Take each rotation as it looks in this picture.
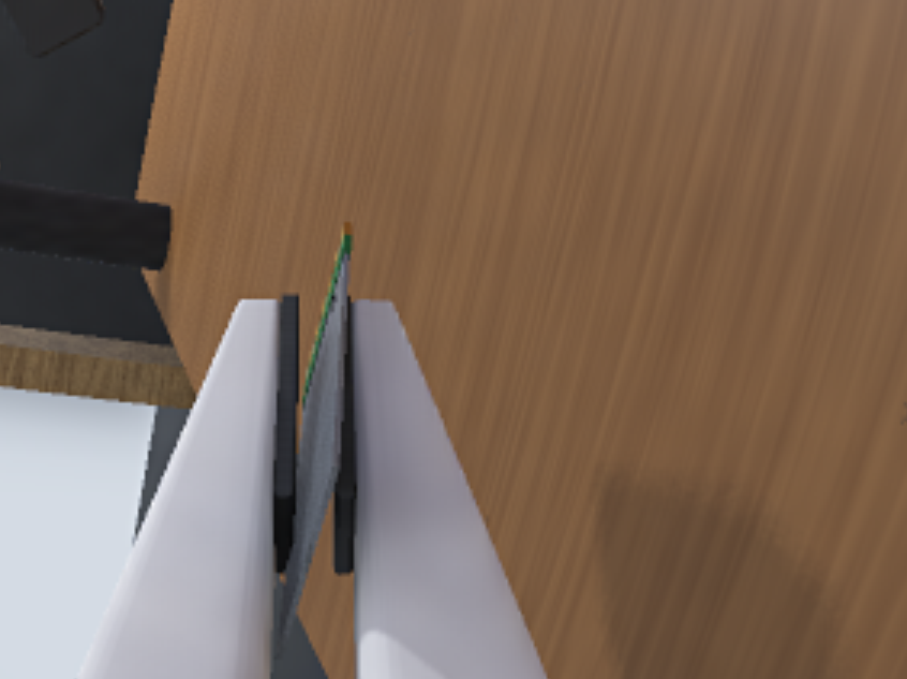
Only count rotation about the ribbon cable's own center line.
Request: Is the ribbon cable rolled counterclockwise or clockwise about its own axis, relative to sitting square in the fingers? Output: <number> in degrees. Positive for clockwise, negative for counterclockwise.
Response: 13
